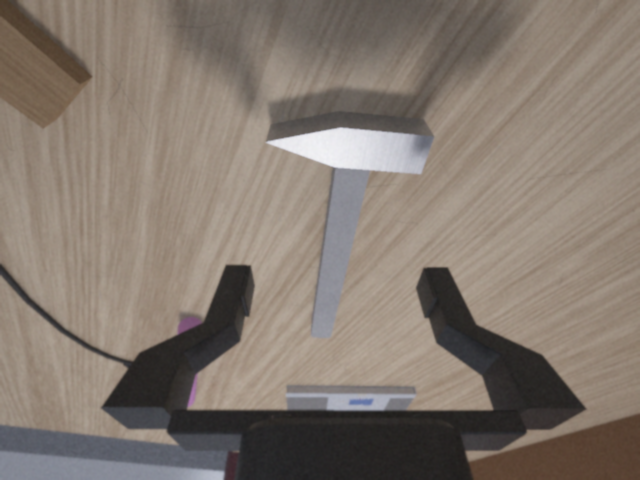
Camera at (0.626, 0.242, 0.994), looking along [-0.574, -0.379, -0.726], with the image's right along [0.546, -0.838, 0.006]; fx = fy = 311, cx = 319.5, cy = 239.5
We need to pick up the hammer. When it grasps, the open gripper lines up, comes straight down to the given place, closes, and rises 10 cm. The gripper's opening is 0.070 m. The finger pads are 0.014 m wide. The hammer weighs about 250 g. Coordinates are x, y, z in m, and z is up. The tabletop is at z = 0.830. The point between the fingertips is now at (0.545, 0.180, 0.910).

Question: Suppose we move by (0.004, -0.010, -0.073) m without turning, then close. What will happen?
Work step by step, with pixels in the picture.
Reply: Open fingertips: (290, 183) and (407, 185)
Their height above the table: 0.007 m
Way in: clear.
The fingers overlap it by 0.009 m from their tips.
Width at the pads: 0.019 m
Once gripped, the pads press on it head-on.
Weight: about 250 g
Center of mass: (356, 163), 0.017 m horizontally from the middle of where it's gripped
The pads can hold that.
Answer: It's held firmly, and lifts cleanly.
